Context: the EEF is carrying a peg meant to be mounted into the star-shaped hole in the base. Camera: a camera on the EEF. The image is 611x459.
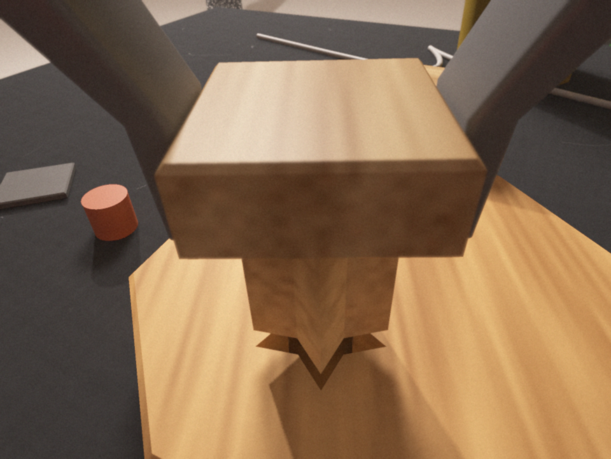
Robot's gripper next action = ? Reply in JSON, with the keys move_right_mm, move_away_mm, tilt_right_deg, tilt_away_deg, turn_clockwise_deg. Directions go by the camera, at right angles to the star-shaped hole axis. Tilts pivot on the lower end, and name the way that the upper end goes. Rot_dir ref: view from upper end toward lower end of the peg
{"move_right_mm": 0.0, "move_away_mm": 0.0, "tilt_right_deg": 0, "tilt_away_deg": 0, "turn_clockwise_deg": 0}

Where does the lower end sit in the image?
(320, 313)

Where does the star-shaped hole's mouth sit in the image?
(320, 329)

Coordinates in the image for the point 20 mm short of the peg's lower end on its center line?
(319, 241)

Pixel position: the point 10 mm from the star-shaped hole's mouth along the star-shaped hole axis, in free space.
(320, 298)

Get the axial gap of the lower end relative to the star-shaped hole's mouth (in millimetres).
5.4

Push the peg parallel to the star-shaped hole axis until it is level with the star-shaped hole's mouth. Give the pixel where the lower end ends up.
(320, 329)

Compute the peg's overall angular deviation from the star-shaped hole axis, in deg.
0
